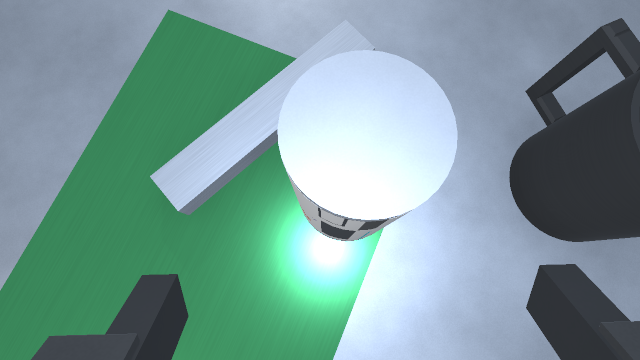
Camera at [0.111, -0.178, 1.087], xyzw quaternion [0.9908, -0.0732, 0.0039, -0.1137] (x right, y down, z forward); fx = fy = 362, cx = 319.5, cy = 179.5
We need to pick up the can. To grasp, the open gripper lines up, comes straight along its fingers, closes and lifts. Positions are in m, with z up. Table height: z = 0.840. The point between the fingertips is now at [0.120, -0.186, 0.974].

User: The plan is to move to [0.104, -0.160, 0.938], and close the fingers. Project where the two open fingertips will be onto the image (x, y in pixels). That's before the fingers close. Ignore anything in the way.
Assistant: [173, 225] and [426, 219]

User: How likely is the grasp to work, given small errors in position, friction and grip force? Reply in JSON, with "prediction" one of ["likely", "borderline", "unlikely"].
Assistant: {"prediction": "unlikely"}

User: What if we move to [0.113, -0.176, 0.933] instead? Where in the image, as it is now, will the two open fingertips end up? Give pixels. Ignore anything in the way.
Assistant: [203, 261] and [451, 255]
